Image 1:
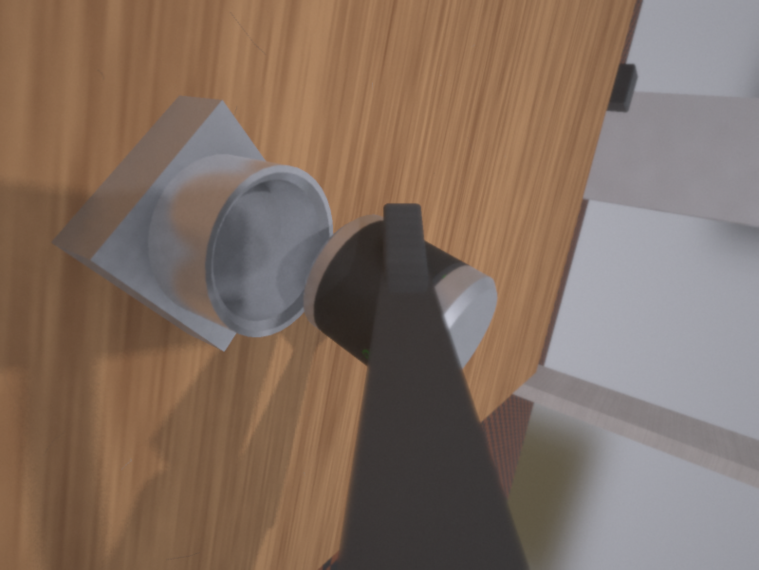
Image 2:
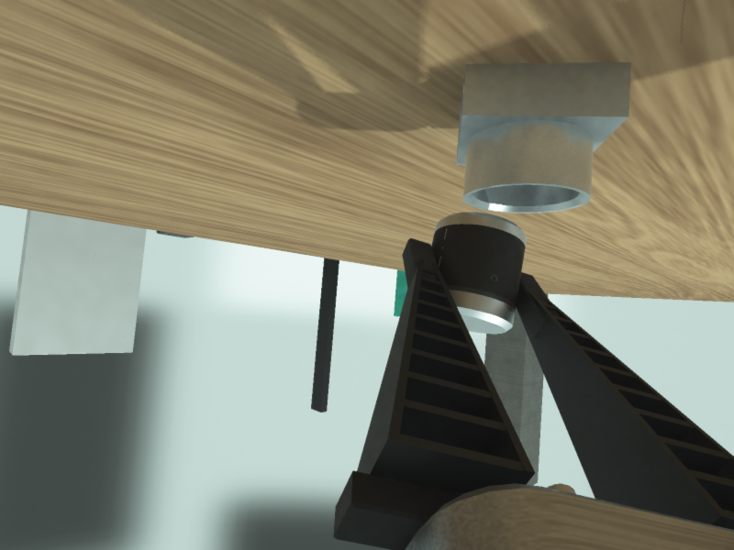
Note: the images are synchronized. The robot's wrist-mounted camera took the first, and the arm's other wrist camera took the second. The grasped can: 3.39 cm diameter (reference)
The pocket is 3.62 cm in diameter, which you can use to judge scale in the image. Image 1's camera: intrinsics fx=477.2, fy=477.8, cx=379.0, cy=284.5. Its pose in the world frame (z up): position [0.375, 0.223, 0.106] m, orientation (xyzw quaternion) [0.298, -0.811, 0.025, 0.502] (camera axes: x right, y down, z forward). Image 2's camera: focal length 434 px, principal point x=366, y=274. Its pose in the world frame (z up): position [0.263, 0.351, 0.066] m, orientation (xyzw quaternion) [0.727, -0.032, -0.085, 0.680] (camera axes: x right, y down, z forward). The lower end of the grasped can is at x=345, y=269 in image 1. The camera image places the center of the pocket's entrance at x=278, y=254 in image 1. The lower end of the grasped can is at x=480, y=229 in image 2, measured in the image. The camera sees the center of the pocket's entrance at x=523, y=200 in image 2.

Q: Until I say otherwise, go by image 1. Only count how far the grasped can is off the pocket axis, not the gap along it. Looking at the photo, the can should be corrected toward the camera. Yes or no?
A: Yes
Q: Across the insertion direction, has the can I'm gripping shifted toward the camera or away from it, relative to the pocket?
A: It has shifted away from the camera.
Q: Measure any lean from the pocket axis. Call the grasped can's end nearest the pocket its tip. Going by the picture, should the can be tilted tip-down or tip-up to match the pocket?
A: tip-down
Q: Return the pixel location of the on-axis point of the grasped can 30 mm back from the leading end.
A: x=435, y=328
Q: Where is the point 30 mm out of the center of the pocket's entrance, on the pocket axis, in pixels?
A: x=377, y=285
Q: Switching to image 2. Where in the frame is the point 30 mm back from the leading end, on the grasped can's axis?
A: x=466, y=303
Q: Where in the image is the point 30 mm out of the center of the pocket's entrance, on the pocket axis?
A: x=518, y=282
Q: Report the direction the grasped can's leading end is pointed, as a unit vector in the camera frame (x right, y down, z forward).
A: [0.24, -0.94, 0.24]
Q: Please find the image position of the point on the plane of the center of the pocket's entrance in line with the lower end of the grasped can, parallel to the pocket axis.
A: x=482, y=203
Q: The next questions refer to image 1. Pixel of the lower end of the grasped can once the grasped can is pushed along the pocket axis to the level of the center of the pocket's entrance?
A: x=316, y=260
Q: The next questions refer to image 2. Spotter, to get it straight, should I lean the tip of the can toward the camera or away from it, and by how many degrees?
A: Toward the camera, 13°
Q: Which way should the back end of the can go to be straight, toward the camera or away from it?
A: Away from the camera, by 13°.
